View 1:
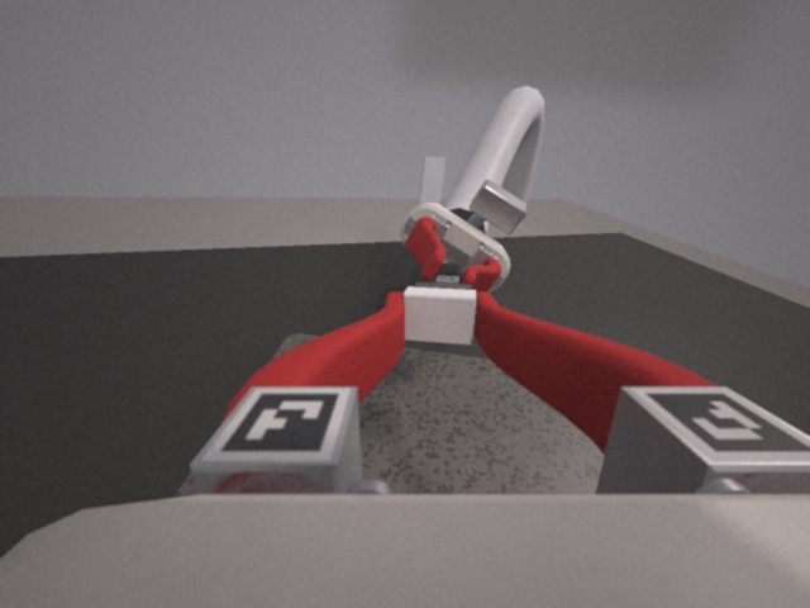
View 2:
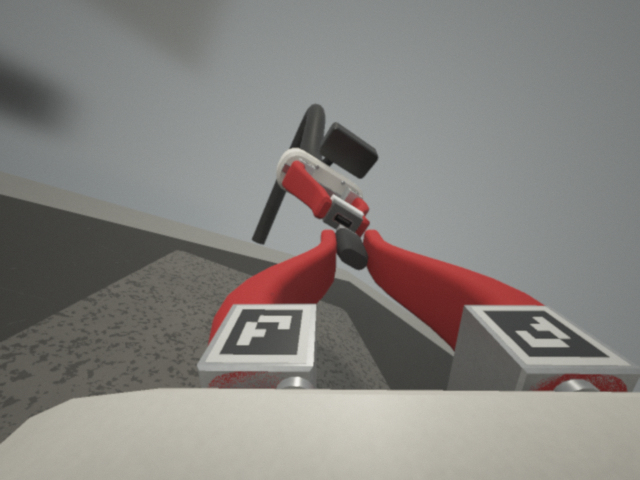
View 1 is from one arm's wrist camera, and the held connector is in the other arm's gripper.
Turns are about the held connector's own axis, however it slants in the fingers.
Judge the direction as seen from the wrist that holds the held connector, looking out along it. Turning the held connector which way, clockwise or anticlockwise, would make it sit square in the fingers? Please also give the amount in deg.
Anticlockwise, 31 degrees

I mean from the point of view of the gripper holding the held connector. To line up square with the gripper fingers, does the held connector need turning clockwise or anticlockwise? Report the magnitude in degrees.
Anticlockwise, 31 degrees
